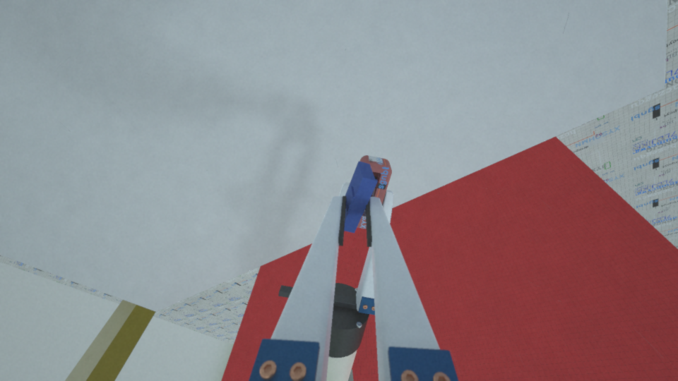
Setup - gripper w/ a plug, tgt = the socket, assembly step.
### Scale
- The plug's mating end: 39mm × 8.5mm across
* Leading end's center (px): (354, 186)
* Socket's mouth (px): (368, 195)
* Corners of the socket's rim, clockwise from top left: (369, 171), (381, 173), (368, 217), (357, 215)
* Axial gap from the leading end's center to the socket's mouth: 9.2 mm
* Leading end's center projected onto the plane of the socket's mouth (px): (354, 180)

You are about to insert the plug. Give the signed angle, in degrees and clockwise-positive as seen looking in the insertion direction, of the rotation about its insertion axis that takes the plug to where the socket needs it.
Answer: -8°

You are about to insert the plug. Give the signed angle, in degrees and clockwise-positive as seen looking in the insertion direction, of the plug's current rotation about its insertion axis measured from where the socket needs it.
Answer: +8°

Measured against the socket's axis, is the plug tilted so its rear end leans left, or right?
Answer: Right

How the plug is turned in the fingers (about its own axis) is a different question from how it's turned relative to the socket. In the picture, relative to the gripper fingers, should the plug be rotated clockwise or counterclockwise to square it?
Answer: It should be rotated counterclockwise.

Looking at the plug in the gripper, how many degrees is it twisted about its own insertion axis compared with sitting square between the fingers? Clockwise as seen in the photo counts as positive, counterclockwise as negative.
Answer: 19°

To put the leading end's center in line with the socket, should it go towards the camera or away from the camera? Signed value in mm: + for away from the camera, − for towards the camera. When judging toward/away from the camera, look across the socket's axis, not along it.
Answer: 12.9

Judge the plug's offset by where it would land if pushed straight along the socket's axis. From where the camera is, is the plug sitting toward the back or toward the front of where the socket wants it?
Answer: front
